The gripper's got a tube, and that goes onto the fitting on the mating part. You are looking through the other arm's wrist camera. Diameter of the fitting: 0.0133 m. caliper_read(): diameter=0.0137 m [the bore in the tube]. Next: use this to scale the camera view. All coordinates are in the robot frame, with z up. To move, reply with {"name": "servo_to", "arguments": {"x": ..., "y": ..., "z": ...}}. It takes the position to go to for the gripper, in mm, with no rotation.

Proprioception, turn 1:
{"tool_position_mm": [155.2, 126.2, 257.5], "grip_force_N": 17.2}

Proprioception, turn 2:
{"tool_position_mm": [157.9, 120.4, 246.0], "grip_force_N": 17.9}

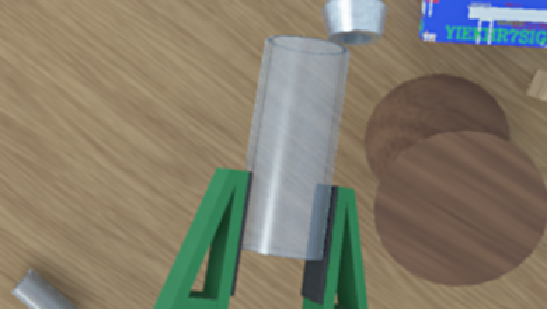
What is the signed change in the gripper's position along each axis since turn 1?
[2.7, -5.8, -11.5]
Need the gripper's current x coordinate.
157.9
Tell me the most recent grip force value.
17.9 N
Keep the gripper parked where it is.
{"name": "servo_to", "arguments": {"x": 157.9, "y": 120.4, "z": 246.0}}
